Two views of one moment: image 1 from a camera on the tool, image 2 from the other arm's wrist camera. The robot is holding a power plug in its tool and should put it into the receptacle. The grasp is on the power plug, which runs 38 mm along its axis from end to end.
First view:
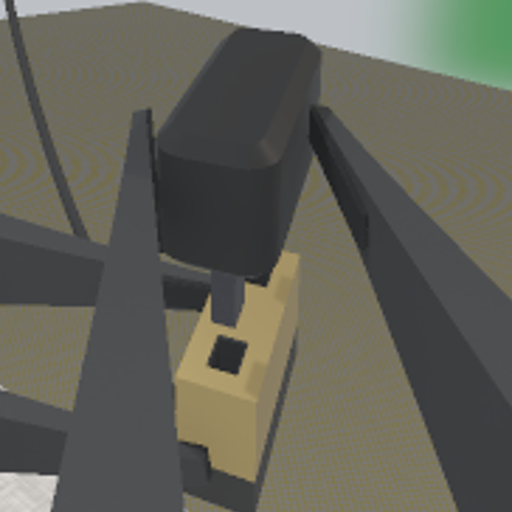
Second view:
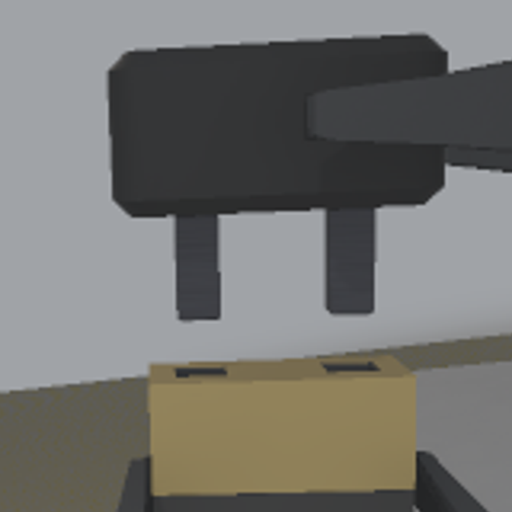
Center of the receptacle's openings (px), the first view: (243, 310)
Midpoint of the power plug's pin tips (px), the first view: (244, 272)
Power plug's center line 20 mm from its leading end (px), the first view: (245, 174)
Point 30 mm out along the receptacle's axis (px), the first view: (245, 164)
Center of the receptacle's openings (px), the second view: (274, 369)
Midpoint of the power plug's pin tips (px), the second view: (273, 316)
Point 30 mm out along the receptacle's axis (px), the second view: (272, 165)
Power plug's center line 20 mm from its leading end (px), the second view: (271, 178)
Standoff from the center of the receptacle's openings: 8 mm
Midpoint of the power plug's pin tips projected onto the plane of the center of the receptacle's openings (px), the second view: (274, 369)
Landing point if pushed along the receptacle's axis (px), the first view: (243, 309)
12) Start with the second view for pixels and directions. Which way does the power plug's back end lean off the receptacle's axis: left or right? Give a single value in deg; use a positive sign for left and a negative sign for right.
0
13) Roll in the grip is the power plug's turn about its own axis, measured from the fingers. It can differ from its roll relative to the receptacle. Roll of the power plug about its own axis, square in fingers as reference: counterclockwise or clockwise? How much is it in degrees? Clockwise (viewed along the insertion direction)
Clockwise, 23 deg
